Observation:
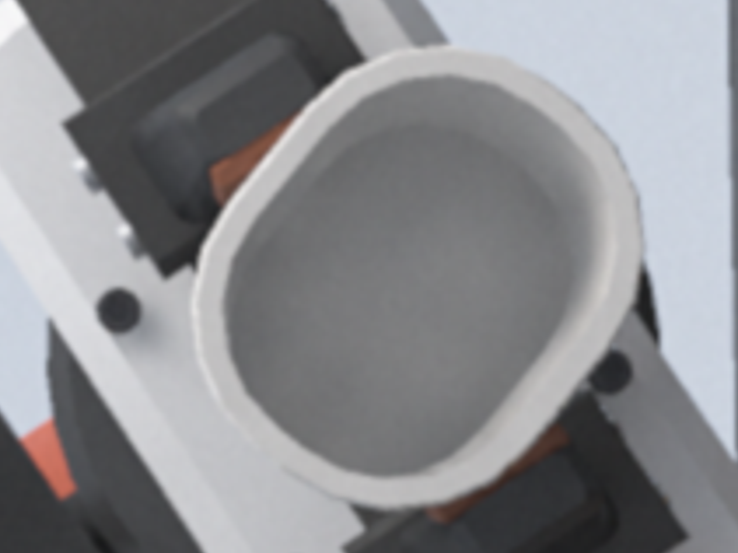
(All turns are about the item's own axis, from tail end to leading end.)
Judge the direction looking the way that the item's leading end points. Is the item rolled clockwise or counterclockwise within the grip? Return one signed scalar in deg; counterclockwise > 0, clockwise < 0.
-17
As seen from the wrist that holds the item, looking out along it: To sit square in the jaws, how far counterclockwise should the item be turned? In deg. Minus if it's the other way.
17
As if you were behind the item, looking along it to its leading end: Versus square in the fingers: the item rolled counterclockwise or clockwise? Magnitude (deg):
17° clockwise
